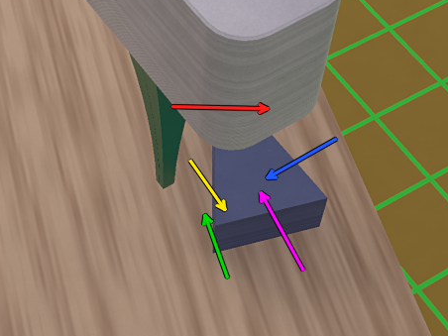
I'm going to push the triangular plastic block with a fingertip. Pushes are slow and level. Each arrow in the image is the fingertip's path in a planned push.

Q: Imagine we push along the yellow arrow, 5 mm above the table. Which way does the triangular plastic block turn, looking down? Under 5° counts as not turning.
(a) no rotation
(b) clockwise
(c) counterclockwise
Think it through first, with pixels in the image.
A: The push goes from (190, 160) to (224, 209).
In the image, it goes mostly down.
The center of mass is at (249, 176). Projected to the push's height, it's at (247, 185).
The push's line passes left of the center of mass.
Pushing down, left of the center of mass, turns it counterclockwise.
Answer: c
